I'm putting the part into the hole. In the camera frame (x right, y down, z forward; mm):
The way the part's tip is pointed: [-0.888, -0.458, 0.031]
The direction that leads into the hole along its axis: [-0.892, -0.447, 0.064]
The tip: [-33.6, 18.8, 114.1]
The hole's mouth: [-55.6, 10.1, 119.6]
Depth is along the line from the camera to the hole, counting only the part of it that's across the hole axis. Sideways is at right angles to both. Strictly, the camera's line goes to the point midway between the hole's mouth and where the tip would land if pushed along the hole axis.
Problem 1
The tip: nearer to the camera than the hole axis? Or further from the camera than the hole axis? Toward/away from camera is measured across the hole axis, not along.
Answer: Nearer

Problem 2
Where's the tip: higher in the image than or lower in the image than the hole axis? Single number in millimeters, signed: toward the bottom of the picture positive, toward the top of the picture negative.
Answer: -0.9

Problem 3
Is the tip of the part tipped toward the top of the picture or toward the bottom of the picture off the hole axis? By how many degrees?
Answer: 0°

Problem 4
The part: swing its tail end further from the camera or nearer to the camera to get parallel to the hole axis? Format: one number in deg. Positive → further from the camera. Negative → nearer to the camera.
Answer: -2
